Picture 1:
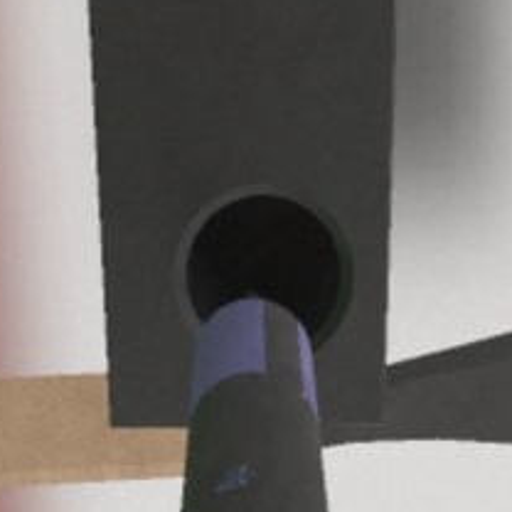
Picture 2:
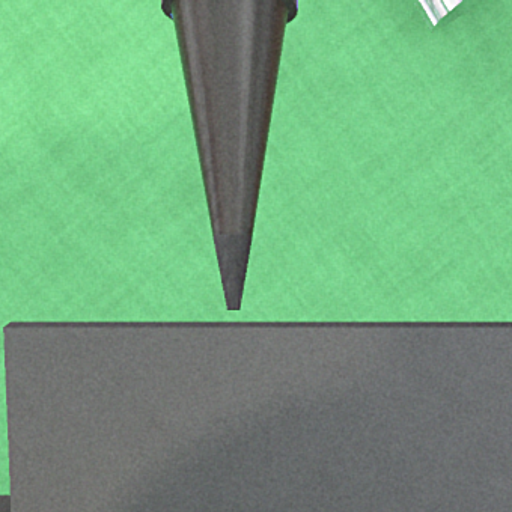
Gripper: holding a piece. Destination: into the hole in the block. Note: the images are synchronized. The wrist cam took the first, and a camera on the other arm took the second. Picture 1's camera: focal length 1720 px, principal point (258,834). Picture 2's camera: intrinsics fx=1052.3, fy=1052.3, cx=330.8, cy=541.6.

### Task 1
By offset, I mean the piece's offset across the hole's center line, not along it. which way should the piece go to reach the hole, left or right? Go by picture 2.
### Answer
right
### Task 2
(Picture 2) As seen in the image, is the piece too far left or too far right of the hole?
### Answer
Too far left
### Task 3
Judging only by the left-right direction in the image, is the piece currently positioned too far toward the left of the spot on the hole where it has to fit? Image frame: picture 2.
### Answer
Yes
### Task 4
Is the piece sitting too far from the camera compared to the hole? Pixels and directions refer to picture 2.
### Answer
Yes
